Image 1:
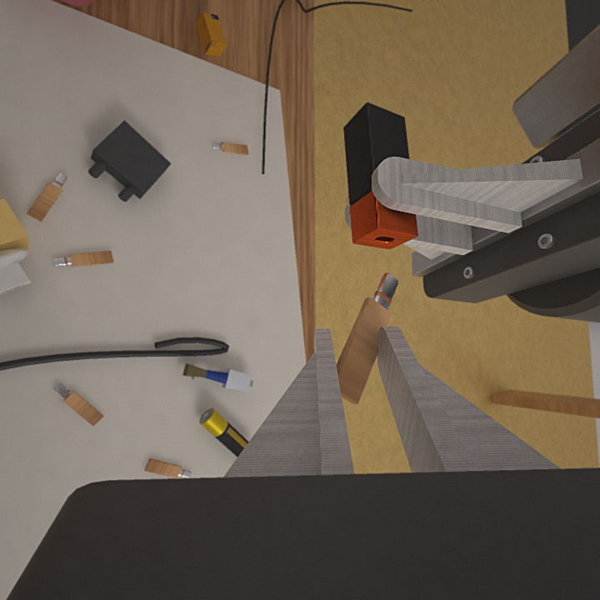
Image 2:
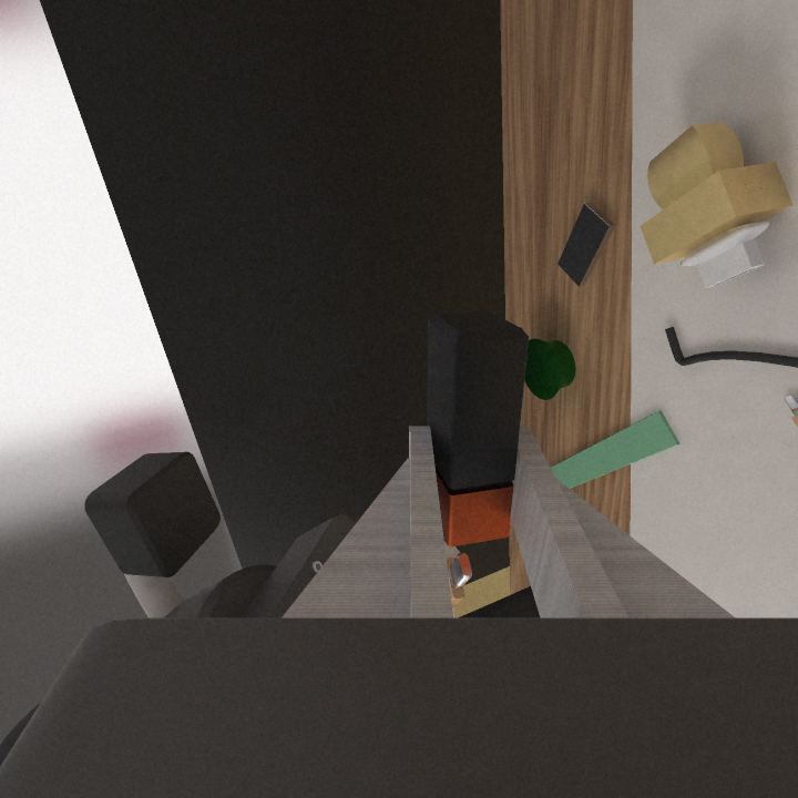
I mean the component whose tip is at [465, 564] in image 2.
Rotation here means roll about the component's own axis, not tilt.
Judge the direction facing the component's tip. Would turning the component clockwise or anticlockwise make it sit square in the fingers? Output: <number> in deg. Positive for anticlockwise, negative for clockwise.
-30.8
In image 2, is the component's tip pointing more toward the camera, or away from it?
Toward
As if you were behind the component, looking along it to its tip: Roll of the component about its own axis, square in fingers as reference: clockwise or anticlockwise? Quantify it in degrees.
Clockwise, 30.8 deg
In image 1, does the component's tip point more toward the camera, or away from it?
Away
